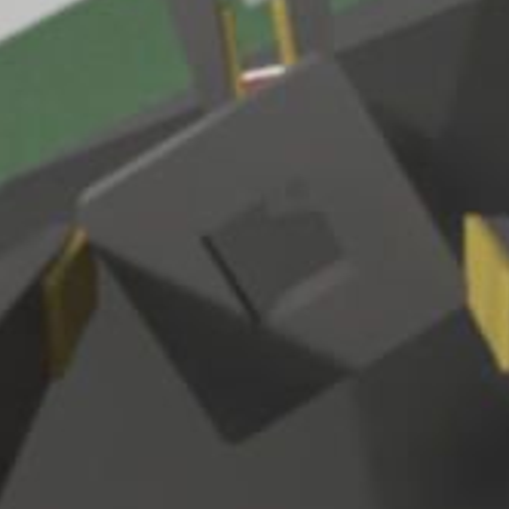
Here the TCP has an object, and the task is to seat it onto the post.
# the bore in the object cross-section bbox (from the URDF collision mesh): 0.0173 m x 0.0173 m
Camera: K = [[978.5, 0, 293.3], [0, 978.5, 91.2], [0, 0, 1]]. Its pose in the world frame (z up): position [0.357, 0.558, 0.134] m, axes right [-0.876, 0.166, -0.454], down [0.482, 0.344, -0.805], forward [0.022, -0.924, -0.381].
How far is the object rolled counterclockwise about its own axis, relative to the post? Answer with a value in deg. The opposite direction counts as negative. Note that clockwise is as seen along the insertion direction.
20

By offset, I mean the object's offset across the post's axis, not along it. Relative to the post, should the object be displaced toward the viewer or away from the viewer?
Toward the viewer

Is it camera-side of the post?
No.

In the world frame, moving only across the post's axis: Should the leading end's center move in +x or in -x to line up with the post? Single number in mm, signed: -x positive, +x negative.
5.4

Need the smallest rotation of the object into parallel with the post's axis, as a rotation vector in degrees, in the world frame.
[1, 1, -3]

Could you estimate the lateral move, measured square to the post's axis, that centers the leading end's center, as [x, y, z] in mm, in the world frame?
[-5.4, -1.3, 5.4]

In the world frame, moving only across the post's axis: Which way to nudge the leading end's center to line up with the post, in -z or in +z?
+z

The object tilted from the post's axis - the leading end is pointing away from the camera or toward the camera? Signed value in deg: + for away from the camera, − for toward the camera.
0

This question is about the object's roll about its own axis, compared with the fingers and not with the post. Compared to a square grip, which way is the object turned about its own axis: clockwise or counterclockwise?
Counterclockwise

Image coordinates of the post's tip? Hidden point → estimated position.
[287, 190]

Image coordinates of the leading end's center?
[274, 238]

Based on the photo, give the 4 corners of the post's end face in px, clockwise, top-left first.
[260, 172], [305, 163], [313, 207], [268, 216]

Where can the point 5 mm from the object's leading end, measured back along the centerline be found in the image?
[277, 247]

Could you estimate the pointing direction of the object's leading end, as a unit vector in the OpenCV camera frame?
[-0.10, -0.13, 0.99]

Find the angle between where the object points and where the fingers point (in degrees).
5 degrees

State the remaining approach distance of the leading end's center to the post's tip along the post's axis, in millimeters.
Unclear from nearly end-on: about 0 to 4 mm. A look from the side would settle it.

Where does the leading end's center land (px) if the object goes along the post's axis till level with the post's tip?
[273, 235]
